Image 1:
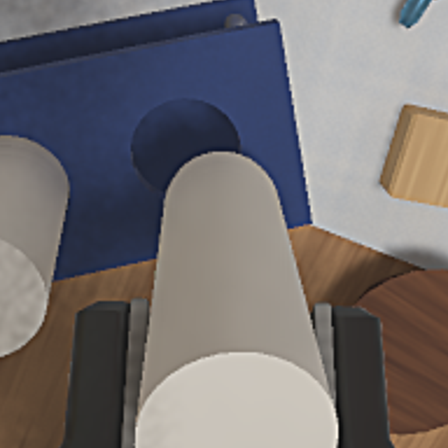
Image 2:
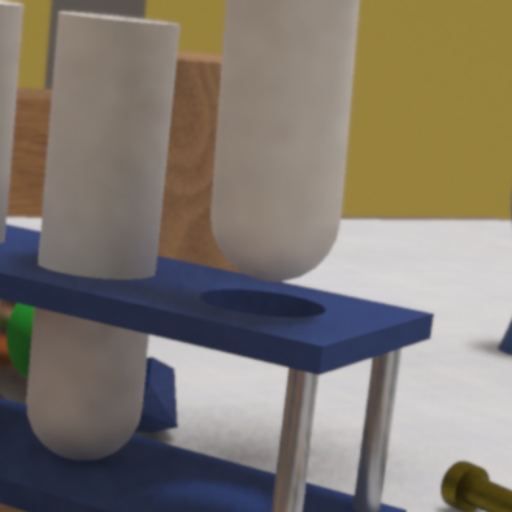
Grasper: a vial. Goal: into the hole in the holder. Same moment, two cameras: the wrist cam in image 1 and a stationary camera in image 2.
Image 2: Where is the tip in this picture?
(270, 280)
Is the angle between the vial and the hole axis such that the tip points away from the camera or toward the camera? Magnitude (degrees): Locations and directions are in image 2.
4.4° toward
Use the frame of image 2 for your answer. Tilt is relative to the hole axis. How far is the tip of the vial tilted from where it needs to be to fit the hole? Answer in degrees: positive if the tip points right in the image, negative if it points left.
+2.1°
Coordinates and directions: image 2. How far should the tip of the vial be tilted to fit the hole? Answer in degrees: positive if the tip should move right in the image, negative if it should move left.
-2.1°
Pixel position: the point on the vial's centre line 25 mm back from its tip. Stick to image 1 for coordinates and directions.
(224, 238)
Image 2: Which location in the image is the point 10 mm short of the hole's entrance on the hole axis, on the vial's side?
(269, 245)
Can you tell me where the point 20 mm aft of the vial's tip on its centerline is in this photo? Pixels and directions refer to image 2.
(280, 159)
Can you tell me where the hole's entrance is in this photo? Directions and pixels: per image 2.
(262, 302)
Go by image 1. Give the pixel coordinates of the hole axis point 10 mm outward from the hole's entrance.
(189, 169)
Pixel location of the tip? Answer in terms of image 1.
(221, 191)
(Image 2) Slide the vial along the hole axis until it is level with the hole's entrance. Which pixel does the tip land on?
(266, 313)
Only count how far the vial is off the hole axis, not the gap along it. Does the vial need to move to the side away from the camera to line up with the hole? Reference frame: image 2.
Yes
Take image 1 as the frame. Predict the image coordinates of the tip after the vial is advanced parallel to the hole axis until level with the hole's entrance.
(218, 181)
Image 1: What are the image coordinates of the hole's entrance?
(186, 153)
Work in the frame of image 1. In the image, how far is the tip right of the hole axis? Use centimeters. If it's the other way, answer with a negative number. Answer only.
+0.49
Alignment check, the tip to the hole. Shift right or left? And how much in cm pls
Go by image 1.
0.49 cm left
